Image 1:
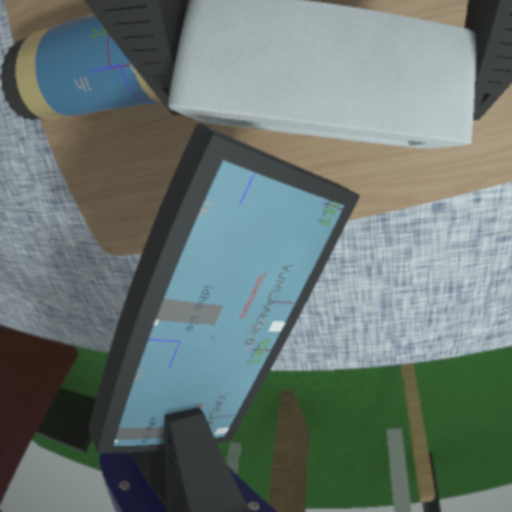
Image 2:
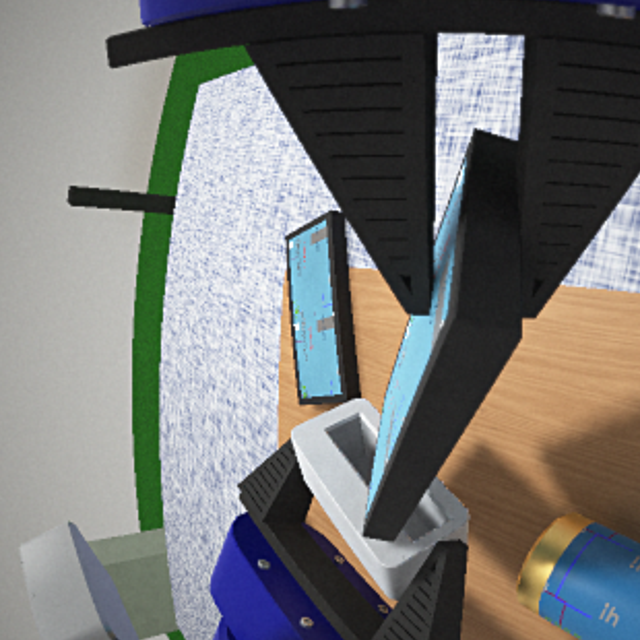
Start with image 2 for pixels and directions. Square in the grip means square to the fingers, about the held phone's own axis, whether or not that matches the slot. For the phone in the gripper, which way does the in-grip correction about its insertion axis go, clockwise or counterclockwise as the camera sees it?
counterclockwise
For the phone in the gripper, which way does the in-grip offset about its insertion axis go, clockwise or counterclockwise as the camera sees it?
clockwise
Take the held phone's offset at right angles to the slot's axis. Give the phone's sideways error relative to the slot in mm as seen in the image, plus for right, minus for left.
+2.1 mm
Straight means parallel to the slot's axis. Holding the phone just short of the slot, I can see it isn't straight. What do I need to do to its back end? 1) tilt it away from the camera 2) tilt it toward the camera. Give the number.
1
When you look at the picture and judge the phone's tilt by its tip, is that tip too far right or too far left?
The tip is too far left.
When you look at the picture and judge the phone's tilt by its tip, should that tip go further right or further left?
The tip should go further right.
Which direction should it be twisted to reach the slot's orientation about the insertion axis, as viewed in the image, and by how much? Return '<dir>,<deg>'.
counterclockwise,40
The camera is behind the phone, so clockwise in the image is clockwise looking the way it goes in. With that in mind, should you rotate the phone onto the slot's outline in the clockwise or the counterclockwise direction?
Rotate it in the counterclockwise direction.
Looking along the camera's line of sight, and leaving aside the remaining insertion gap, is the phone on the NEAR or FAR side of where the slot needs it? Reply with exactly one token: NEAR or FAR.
NEAR
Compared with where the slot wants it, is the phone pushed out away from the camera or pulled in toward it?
Pulled in
